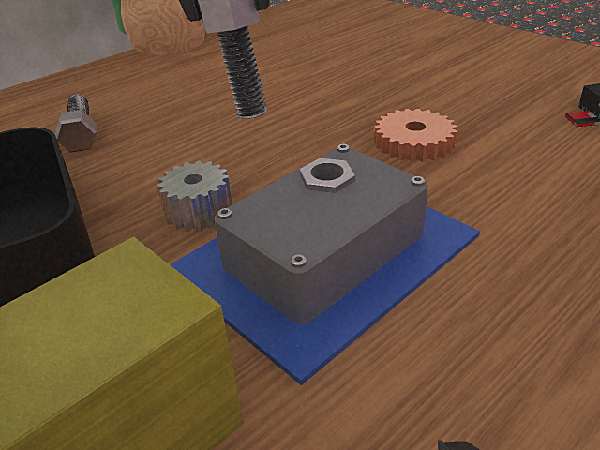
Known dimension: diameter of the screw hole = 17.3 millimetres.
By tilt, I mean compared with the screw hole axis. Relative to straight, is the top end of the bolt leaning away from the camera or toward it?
It leans 7 degrees away from the camera.
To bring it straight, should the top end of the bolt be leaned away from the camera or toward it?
Lean it 7 degrees toward the camera.
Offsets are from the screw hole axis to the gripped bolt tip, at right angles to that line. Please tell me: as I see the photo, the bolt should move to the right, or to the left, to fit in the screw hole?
To the right
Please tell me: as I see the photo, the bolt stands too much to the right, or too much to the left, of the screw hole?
Too much to the left
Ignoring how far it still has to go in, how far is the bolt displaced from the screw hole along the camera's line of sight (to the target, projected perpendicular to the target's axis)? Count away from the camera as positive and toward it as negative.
+12.9 mm
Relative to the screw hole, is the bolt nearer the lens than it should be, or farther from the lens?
Farther
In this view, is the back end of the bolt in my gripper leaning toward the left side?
Yes
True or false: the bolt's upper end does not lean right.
true
